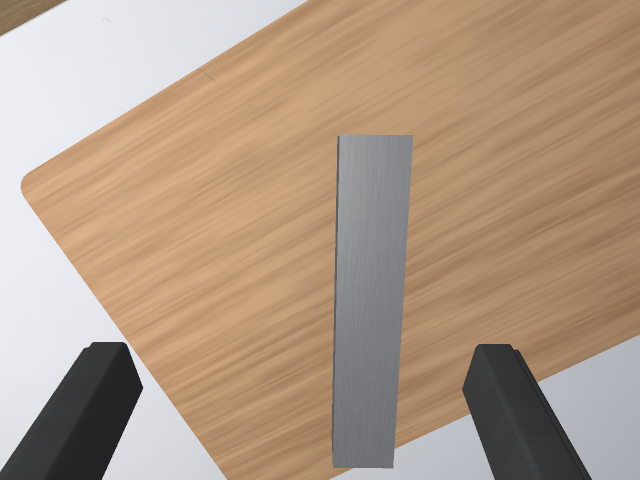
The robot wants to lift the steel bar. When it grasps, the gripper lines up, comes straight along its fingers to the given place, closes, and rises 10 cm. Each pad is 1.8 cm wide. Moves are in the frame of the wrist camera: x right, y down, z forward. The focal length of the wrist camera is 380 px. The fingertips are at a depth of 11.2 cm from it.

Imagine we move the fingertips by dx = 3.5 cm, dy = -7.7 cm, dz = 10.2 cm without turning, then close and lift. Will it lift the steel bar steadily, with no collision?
No
